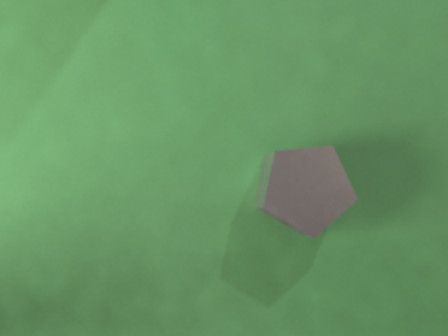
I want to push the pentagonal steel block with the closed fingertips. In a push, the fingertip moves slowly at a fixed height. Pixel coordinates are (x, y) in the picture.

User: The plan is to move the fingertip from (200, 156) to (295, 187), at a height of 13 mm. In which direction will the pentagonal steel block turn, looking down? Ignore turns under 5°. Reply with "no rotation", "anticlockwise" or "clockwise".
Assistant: no rotation
